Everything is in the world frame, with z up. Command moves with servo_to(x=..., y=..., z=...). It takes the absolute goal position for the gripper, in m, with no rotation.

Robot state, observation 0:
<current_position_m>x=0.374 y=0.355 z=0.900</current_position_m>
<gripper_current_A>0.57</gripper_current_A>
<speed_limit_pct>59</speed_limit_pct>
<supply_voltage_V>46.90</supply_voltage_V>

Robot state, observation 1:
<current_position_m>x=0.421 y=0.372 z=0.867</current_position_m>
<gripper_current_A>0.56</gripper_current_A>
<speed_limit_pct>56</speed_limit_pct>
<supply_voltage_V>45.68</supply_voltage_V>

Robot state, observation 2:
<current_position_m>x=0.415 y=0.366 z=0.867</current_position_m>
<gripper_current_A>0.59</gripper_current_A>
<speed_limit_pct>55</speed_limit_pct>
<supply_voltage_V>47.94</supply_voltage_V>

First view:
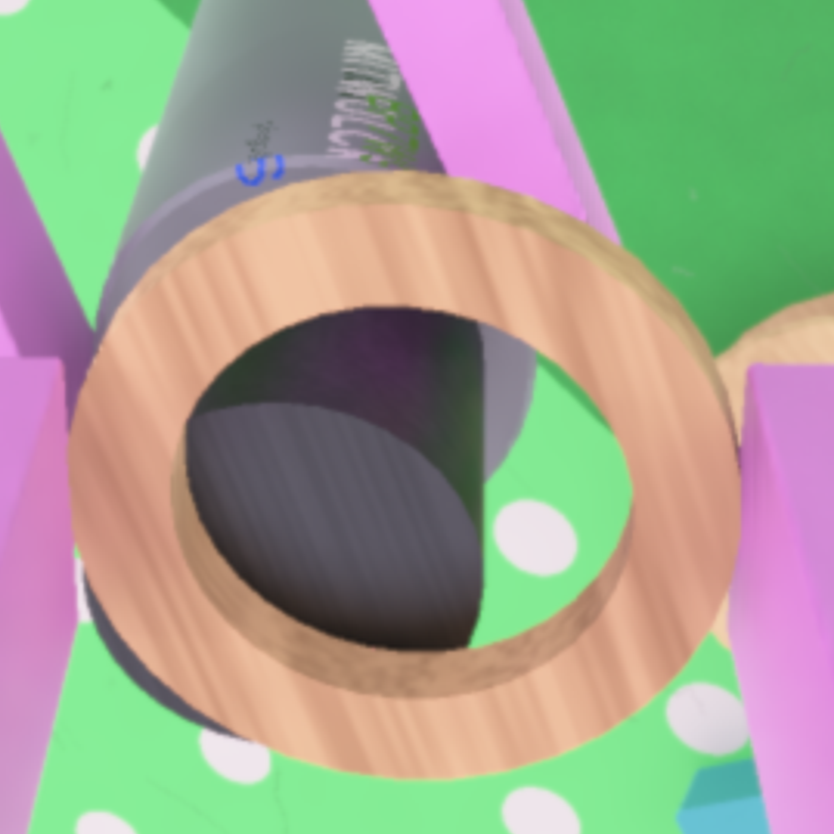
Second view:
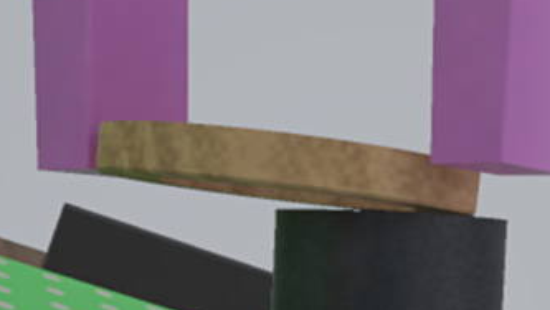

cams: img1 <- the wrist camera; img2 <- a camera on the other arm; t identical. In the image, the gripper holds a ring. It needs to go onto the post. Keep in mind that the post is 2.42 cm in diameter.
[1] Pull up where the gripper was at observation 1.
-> x=0.421 y=0.372 z=0.867
